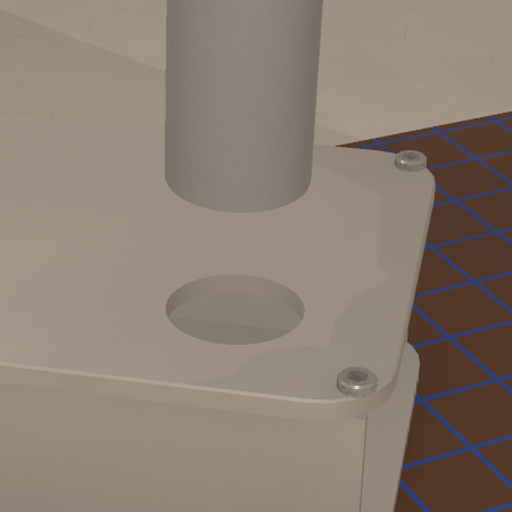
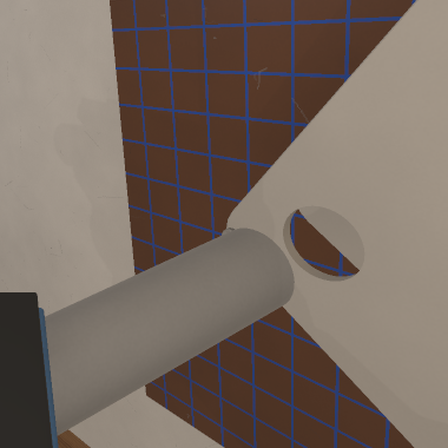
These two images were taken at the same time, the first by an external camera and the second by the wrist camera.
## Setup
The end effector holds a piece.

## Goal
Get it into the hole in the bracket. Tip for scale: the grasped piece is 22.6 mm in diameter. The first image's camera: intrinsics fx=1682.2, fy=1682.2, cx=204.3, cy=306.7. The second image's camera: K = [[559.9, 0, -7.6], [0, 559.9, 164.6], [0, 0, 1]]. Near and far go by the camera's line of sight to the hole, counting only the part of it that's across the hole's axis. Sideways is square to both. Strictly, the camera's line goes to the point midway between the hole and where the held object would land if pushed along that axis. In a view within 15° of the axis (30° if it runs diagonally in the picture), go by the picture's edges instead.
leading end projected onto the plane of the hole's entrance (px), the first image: (234, 320)
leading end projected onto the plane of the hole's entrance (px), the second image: (308, 234)
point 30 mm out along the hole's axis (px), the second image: (258, 284)
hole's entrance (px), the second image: (321, 243)
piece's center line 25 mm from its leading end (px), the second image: (188, 302)
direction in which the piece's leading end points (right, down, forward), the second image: [0.86, -0.26, 0.43]
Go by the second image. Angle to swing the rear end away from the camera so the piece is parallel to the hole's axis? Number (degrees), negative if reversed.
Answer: -2
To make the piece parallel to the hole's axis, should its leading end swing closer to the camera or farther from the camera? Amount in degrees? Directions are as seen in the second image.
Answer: 2° farther
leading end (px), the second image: (254, 268)
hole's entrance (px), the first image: (235, 308)
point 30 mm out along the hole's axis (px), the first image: (238, 141)
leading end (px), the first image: (237, 175)
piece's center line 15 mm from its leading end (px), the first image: (241, 87)
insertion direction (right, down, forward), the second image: [0.83, -0.29, 0.48]
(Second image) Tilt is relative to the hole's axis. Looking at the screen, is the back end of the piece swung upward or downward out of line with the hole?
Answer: upward
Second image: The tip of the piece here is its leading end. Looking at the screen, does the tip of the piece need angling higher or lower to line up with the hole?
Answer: Higher
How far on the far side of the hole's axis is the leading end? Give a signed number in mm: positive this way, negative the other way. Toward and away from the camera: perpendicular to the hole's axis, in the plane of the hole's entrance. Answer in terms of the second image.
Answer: 1
